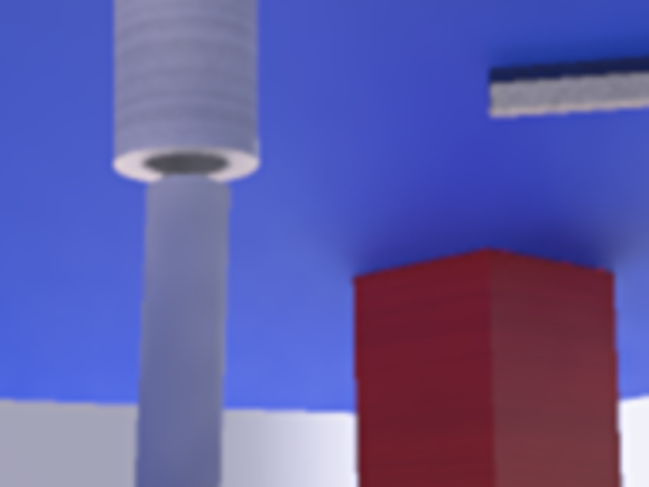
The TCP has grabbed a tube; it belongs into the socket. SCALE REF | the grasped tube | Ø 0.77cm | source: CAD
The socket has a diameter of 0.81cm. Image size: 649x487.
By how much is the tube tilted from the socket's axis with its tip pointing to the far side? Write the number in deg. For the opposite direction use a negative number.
4.9
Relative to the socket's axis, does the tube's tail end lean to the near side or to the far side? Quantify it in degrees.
Near side, 4.9°
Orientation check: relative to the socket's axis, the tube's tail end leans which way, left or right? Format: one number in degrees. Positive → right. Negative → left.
-2.2
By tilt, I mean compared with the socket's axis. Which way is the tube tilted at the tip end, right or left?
Right
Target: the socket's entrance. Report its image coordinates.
[185, 165]
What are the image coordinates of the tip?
[188, 188]
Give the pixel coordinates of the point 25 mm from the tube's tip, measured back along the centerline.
[178, 454]
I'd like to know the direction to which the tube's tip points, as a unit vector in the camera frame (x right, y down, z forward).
[0.04, -0.98, 0.22]
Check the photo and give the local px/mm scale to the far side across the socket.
2.8
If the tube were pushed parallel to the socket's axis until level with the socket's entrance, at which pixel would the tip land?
[188, 167]
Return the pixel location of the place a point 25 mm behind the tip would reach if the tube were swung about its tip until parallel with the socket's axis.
[189, 457]
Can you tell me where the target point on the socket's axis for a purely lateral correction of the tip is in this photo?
[186, 187]
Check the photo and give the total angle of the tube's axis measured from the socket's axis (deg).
5.4°
